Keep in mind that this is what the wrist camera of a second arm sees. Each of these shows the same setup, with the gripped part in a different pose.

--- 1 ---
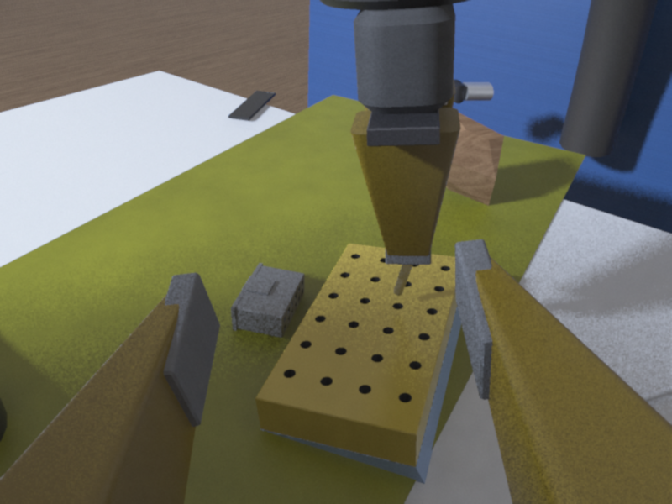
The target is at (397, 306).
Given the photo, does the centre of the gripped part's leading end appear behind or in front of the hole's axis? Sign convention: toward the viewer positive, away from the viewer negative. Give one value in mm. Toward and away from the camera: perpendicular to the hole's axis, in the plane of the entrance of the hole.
0.1
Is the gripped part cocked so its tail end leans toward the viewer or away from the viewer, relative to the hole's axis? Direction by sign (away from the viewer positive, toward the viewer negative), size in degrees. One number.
-11
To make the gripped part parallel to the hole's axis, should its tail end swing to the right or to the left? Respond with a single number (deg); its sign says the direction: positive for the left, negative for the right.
13
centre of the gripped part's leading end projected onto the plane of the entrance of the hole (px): (397, 306)
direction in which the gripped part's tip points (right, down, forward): [-0.16, 0.70, 0.69]

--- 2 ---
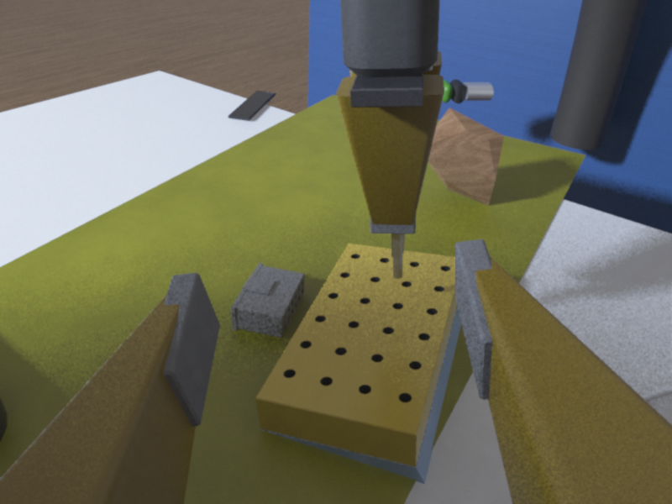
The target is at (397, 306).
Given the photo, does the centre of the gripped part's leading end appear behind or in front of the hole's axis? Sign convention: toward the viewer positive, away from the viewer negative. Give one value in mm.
0.0
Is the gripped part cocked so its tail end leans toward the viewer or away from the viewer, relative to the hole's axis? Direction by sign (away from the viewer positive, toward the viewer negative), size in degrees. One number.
0
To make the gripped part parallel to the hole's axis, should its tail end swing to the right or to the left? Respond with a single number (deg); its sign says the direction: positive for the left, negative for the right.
0
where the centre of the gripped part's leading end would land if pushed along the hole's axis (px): (397, 306)
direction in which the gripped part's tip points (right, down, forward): [0.06, 0.85, 0.53]

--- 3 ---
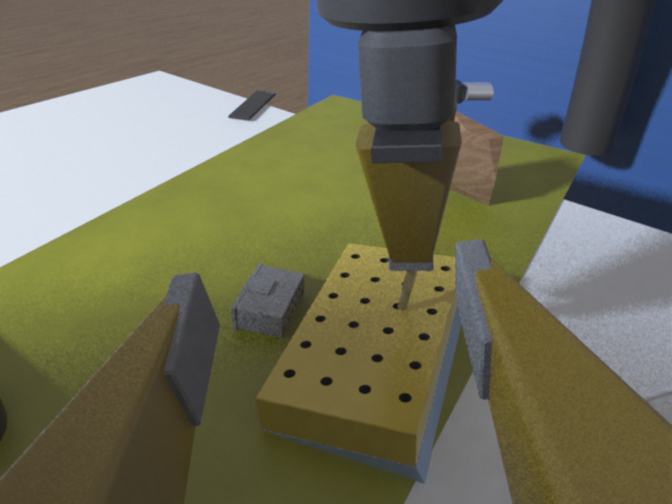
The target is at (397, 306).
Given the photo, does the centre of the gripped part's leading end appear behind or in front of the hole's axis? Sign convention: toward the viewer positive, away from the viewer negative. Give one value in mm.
3.3
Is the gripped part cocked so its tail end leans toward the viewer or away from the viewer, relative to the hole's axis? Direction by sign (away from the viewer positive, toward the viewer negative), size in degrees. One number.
-1
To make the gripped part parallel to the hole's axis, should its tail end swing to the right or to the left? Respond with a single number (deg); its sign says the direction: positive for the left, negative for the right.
12
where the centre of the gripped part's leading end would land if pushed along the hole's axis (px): (402, 310)
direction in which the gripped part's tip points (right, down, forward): [-0.14, 0.81, 0.56]

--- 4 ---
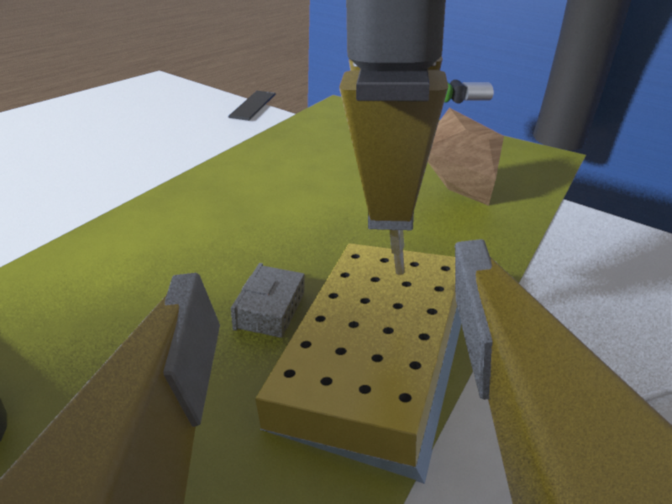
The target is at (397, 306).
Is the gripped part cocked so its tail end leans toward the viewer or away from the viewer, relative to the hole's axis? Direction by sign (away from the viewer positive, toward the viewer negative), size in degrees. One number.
0
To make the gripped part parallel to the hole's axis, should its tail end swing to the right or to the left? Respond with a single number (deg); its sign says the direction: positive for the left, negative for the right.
-5
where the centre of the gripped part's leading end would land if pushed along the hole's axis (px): (400, 306)
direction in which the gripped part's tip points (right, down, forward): [0.14, 0.84, 0.52]

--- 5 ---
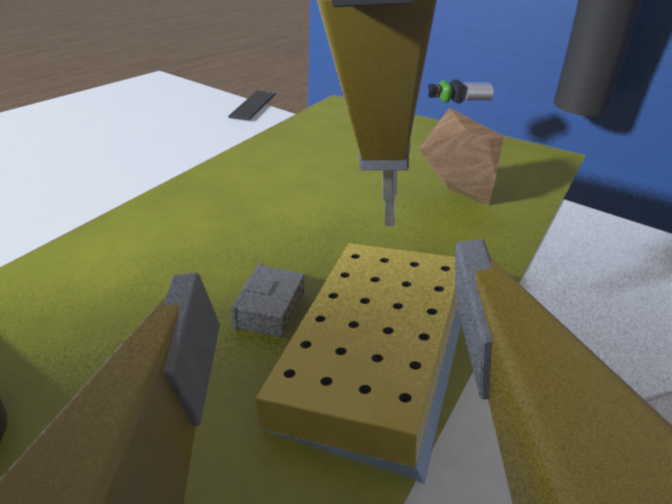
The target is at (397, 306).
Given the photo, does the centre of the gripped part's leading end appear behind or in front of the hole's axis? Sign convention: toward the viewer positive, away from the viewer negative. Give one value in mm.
6.1
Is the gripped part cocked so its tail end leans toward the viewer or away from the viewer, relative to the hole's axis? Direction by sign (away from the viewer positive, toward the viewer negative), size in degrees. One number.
2
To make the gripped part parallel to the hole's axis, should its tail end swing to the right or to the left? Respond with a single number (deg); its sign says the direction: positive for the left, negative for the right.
1
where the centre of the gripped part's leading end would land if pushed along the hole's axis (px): (390, 313)
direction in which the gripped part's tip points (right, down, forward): [0.04, 0.87, 0.50]

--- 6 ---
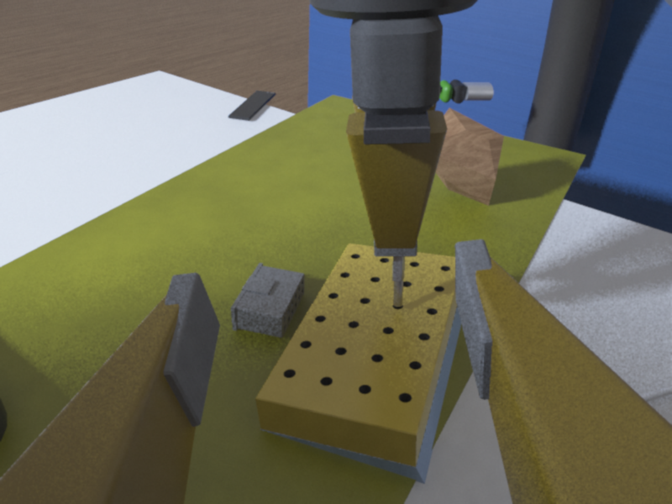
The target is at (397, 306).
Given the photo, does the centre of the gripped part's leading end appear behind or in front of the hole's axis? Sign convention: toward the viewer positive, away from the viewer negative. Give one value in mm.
3.6
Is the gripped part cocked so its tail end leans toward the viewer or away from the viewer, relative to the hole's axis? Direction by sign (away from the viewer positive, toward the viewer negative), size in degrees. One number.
19
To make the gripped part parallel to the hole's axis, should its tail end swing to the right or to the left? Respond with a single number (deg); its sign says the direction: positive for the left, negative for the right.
1
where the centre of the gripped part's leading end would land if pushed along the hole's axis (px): (397, 310)
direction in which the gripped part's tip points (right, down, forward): [0.00, 0.97, 0.22]

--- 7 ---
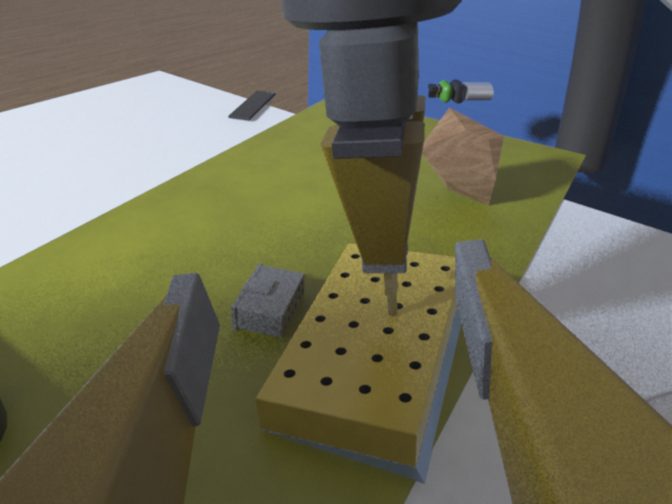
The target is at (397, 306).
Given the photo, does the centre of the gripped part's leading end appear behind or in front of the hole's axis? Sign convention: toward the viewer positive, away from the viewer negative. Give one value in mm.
6.6
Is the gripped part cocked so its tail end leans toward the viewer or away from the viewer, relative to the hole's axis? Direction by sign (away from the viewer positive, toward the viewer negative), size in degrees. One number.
2
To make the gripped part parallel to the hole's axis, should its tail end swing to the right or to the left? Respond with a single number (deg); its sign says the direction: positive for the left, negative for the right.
-2
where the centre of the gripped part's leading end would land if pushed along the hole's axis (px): (392, 314)
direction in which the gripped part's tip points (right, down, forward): [0.09, 0.86, 0.50]

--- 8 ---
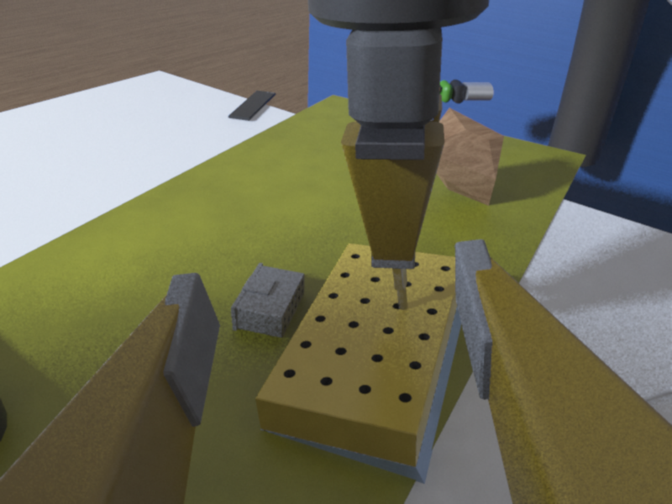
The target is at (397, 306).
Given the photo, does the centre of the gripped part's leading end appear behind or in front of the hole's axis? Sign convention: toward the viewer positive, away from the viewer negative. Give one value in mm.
1.4
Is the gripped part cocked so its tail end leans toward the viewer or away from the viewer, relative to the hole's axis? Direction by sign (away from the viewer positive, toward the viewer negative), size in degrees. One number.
1
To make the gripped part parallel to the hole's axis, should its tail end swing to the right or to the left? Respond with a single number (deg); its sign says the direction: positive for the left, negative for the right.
-5
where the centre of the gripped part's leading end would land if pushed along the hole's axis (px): (403, 307)
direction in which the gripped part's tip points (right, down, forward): [0.14, 0.85, 0.50]
